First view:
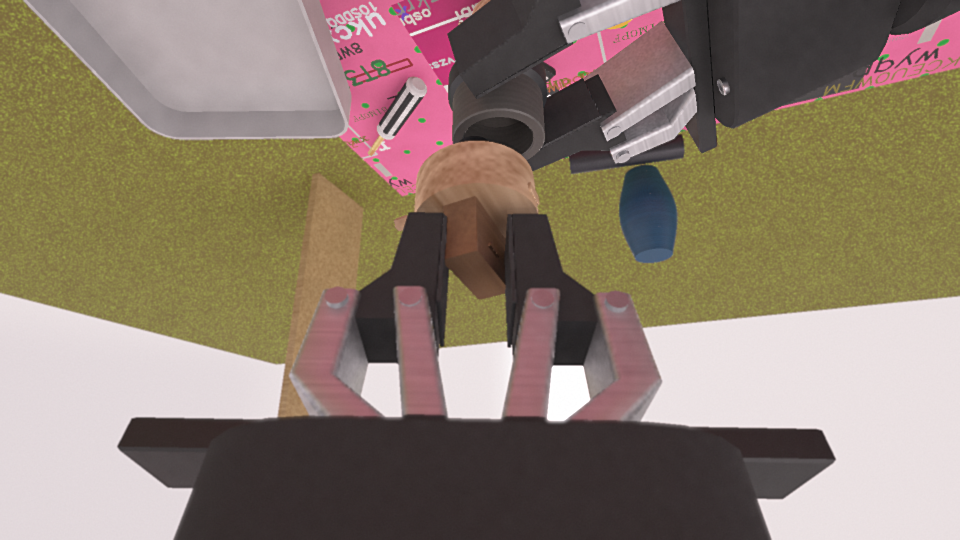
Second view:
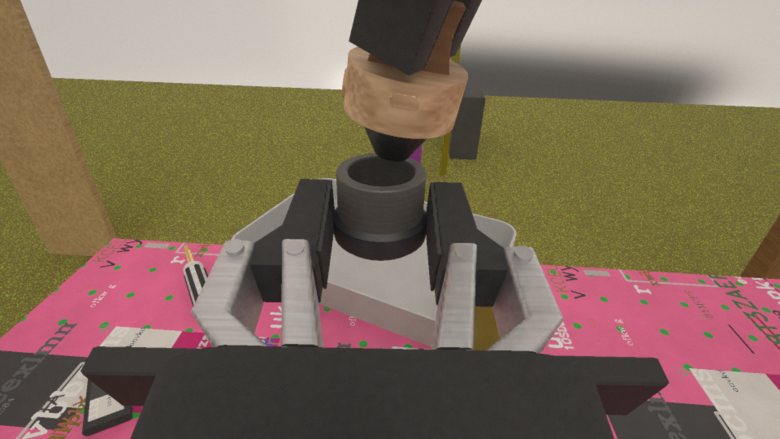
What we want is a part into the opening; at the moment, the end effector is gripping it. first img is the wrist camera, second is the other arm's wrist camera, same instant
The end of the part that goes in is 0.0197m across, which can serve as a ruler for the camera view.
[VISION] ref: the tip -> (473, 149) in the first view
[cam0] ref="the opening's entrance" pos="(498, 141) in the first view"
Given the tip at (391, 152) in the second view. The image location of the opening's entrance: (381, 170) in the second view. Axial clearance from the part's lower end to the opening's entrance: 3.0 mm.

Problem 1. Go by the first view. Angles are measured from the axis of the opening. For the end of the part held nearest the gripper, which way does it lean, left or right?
right
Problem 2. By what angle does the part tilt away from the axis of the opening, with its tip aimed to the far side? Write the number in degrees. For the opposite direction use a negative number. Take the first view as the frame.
9
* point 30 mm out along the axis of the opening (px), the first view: (500, 232)
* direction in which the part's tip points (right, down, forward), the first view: [-0.02, -0.85, 0.52]
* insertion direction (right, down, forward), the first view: [0.00, -0.92, 0.38]
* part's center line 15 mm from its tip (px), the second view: (400, 106)
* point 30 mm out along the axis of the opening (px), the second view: (383, 65)
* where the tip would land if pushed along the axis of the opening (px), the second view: (391, 161)
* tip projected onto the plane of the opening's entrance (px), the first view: (473, 141)
